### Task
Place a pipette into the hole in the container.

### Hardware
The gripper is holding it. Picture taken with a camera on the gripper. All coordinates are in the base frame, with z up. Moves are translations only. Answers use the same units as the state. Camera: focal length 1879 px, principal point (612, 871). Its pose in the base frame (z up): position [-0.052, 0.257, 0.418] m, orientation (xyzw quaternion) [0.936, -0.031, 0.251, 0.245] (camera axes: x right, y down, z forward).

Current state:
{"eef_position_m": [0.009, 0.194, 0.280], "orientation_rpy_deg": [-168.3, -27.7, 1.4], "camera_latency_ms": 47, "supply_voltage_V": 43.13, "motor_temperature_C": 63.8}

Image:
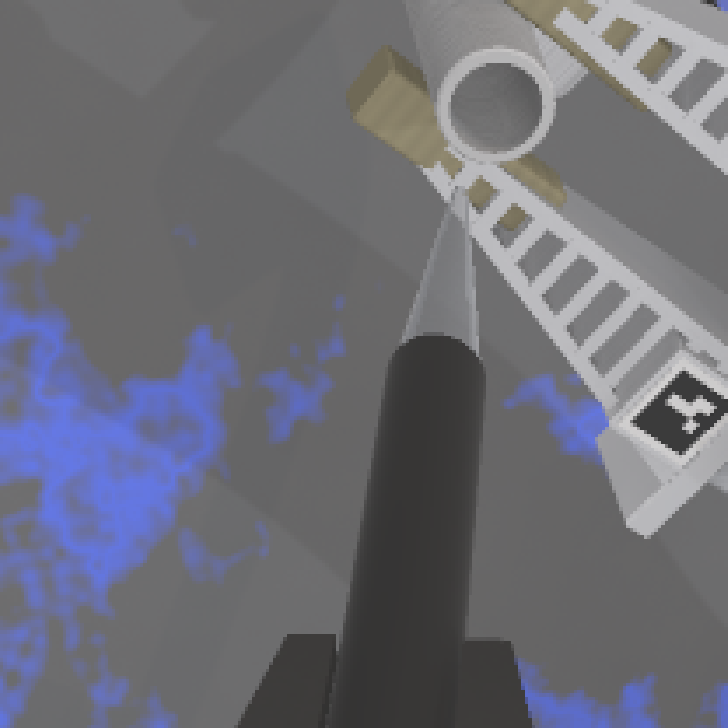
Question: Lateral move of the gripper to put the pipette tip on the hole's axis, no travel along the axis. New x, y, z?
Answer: [0.013, 0.201, 0.284]
